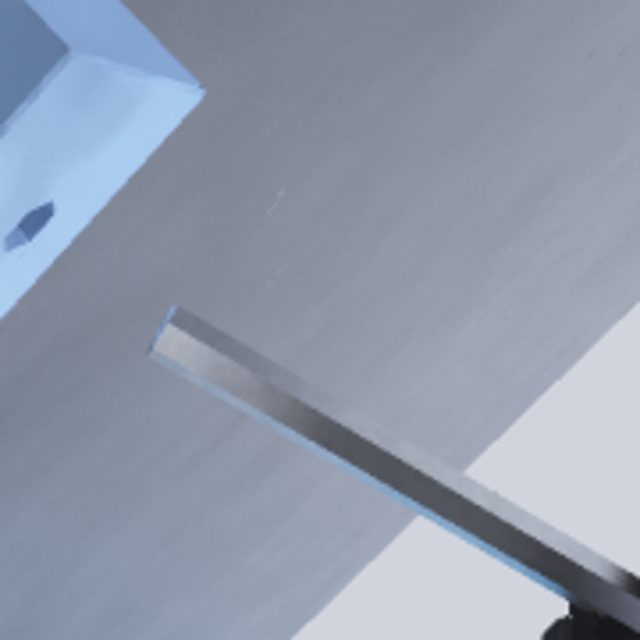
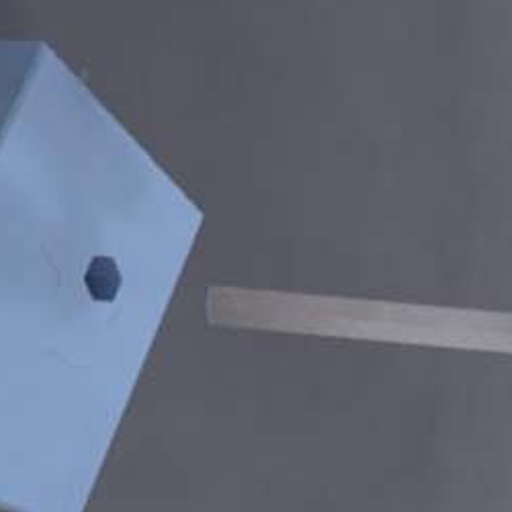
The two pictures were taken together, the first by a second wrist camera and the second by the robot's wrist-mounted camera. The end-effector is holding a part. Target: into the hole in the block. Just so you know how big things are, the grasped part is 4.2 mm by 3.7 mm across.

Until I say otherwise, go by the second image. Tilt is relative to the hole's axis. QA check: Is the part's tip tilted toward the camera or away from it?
The tip is tilted 22° toward the camera.
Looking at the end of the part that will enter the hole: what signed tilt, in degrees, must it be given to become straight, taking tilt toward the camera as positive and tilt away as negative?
-22°
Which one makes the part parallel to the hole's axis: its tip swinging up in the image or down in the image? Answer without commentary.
up
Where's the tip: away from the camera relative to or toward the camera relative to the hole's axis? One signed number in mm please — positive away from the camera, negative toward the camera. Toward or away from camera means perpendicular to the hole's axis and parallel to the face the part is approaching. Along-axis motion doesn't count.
3.6
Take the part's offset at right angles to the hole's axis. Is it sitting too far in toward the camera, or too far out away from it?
Too far out away from it
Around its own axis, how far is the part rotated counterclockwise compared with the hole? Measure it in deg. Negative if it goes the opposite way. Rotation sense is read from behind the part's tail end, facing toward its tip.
-2
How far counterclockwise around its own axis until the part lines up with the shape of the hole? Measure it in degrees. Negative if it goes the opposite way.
2
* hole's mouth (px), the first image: [29, 226]
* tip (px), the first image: [159, 328]
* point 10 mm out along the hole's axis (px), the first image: [128, 330]
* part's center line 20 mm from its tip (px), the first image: [403, 471]
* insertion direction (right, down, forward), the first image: [-0.69, -0.72, 0.08]
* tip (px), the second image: [212, 305]
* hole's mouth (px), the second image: [103, 279]
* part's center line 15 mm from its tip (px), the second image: [363, 319]
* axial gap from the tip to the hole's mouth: 10.6 mm
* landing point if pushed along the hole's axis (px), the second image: [129, 291]
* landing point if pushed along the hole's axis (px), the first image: [57, 221]
